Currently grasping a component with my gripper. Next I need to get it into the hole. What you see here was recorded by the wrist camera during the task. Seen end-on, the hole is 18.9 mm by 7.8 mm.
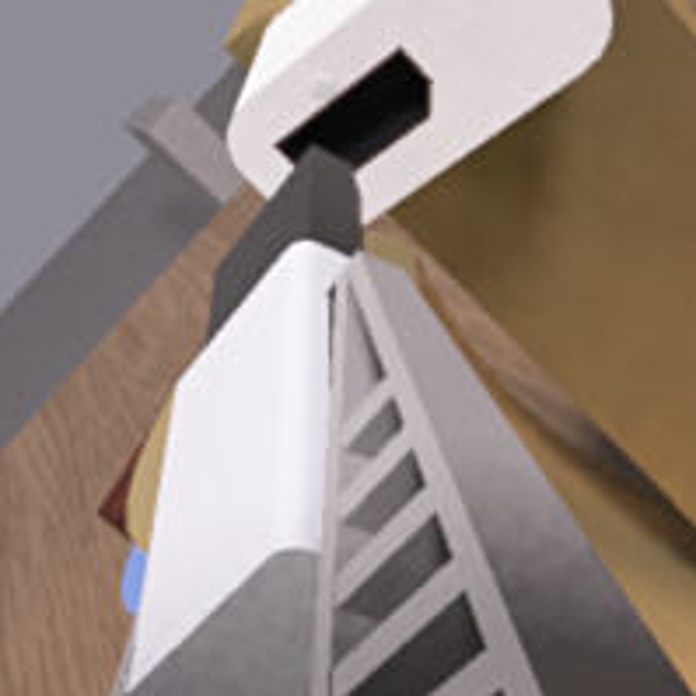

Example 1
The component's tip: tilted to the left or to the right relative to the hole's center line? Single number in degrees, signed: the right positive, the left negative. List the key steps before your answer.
Tip at (294, 223)
30 mm back along its center line: (280, 475)
If it were straight, that would be at (241, 442)
The difference has a component of 45.1 px to the right
At about 13.23 px/mm, that's 45.1 / 13.23 = 3.4 mm
Its back end leans asin(3.4 / 30) = 7° that way, so its tip points to the left
So: -7

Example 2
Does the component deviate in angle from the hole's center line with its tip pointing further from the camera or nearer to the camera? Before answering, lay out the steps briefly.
If it were straight, the component would be seen about 34° from end-on
It's seen about 40° from end-on
Its back end leans 40 - 34 = 6° further from the camera, so its tip points nearer to the camera
So: nearer

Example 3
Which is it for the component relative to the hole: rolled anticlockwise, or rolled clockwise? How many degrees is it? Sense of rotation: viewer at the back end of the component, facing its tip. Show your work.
Across its tip, its midline runs from (261, 207) to (326, 239)
Matched to the hole, that would run from (267, 201) to (320, 245)
So it's rolled about 15° anticlockwise
So: 15° anticlockwise

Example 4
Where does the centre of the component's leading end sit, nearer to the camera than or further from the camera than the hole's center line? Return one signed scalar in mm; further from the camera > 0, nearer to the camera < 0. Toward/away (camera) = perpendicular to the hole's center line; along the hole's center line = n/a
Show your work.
Tip at (294, 223), hole at (360, 124)
Gap along the axis ≈ 21.4 mm
Pushed straight in, it lands at (318, 123)
Its miss has a component of 8.0 px further from the camera
Scale that way ≈ 7.56 px/mm
Offset = 8.0 / 7.56 = 1.1 mm
So: 1.1

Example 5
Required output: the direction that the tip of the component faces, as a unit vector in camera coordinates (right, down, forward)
[0.03, -0.56, 0.83]

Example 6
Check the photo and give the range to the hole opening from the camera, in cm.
12.5 cm

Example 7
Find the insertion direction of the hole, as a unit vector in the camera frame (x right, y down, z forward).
[0.13, -0.47, 0.88]

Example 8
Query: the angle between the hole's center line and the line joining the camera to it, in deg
28
